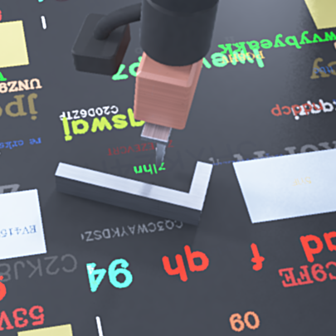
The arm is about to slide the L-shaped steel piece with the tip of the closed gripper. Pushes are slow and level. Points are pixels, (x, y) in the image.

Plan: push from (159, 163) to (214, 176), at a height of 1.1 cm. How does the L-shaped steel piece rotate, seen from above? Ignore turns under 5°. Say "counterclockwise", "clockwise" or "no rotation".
clockwise
